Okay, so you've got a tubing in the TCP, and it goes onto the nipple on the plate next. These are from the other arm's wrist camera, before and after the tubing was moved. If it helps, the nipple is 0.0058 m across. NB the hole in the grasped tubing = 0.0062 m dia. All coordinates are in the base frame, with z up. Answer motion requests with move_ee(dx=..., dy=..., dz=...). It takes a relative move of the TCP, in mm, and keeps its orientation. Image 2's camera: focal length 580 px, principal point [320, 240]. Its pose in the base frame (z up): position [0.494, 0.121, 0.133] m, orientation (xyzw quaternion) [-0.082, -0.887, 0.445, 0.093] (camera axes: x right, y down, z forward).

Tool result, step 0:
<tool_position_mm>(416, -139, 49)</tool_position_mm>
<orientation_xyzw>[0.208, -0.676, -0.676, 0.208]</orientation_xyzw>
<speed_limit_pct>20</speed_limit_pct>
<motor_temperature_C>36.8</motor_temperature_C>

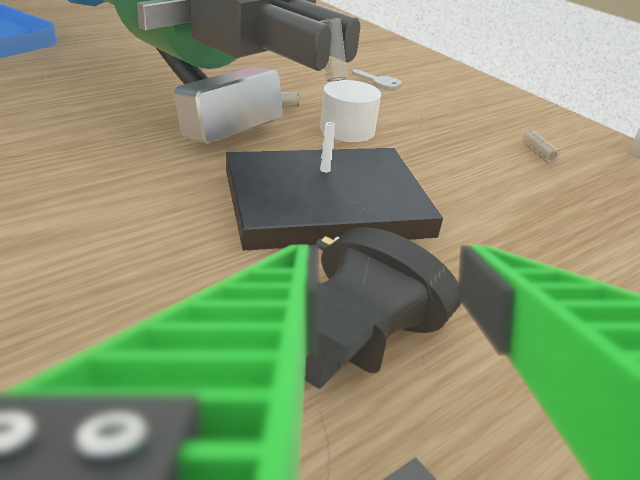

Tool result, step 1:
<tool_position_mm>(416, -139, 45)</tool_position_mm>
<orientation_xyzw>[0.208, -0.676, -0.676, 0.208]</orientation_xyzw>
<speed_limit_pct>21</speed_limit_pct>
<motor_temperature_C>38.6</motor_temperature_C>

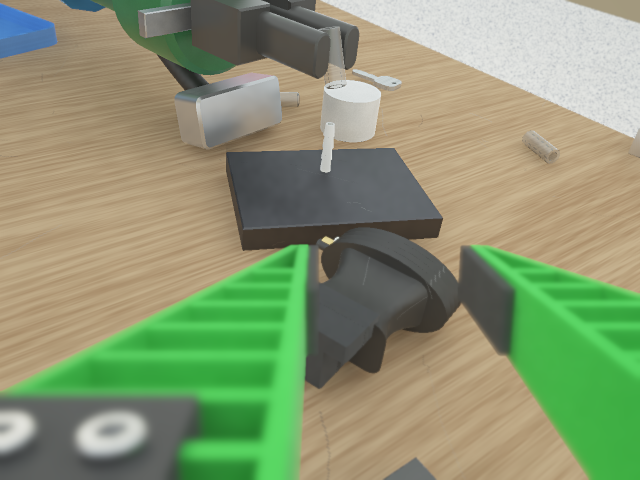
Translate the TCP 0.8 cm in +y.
move_ee(dx=0, dy=8, dz=0)
